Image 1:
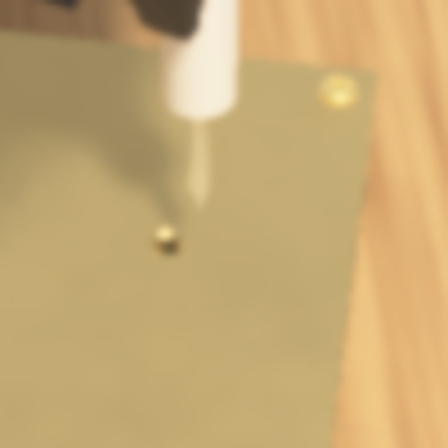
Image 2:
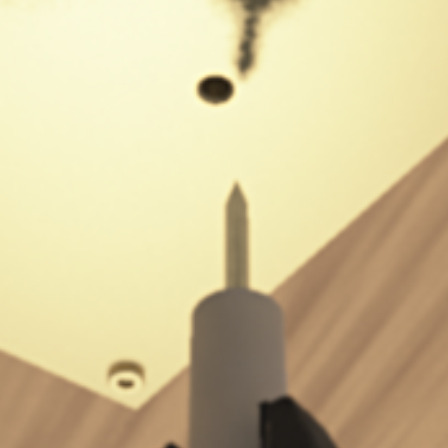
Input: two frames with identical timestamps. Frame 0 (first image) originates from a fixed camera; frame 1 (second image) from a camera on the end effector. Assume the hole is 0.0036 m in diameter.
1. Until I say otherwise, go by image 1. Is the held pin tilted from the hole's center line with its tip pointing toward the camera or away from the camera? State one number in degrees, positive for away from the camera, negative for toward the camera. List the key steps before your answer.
If it were straight, the held pin would be seen about 43° from end-on
It's seen about 44° from end-on
Its rear end leans 44 - 43 = 1° away from the camera, so its tip points toward the camera
=> -1

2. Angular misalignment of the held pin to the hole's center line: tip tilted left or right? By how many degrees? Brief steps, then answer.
Tip at (199,208)
30 mm back along its center line: (198,46)
If it were straight, that would be at (206,49)
The difference has a component of 7.3 px left
At about 7.74 px/mm, that's 7.3 / 7.74 = 0.9 mm
Its rear end leans asin(0.9 / 30) = 2° that way, so its tip points right
=> right, 2 degrees

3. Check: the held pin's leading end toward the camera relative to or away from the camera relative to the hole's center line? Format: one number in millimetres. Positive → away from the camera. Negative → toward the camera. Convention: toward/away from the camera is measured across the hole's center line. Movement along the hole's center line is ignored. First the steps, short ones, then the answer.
Image 1: tip at (199,208), hole at (167,243)
Image 2: tip at (236,181), hole at (215,89)
Let g be the gap along the axis, d the offset away from image 1's camera, and s the offset to the right in image 1
s ≈ 4.3 mm
In image 1 it looks 4.9 mm out along the axis: 0.67 g + 0.74 d - 0.01 s = 4.9
In image 2 it looks 10.1 mm out along the axis: 0.63 g - 0.66 d + 0.42 s = 10.1
Solving: g = 10.3 mm, d = -2.7 mm
=> -2.7
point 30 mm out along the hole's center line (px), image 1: (171,90)
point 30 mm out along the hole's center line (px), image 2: (219,278)
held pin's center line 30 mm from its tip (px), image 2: (238,379)
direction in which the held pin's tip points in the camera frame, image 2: [-0.07, -0.75, 0.66]
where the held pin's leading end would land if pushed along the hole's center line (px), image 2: (234,120)
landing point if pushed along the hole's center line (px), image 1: (197,259)

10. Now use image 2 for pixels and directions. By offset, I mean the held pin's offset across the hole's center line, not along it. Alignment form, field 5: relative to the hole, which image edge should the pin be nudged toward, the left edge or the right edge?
Left edge

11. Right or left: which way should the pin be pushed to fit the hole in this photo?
It should be pushed to the left.

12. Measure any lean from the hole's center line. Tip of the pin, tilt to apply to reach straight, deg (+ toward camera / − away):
2°
